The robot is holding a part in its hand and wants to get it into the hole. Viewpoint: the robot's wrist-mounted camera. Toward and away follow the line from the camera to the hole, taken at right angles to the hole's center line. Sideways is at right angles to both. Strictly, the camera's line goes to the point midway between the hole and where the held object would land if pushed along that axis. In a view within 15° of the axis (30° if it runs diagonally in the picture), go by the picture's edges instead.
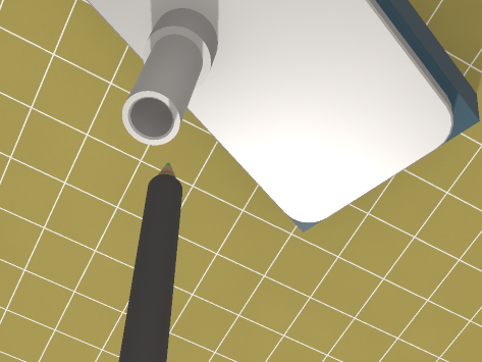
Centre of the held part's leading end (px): (168, 163)
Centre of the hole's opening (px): (151, 118)
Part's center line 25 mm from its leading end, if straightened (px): (144, 228)
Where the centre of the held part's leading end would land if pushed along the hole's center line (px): (173, 150)
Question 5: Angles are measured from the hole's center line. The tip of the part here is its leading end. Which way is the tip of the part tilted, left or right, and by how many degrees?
Left, 5.5 degrees
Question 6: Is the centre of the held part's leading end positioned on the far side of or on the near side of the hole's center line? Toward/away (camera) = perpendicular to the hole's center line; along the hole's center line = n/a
Far side
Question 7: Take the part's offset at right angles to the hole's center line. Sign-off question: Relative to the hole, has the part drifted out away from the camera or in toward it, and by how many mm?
Out away from the camera, 5 mm
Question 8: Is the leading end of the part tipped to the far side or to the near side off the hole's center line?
Far side
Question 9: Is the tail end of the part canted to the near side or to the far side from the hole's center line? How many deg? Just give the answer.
Near side, 7.0°
